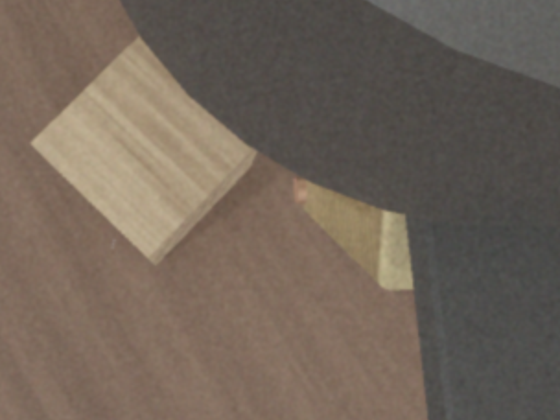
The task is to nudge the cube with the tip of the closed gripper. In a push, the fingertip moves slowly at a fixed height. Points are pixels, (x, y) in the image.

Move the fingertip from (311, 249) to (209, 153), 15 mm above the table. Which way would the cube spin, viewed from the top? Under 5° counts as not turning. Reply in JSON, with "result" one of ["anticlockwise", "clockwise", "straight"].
{"result": "anticlockwise"}
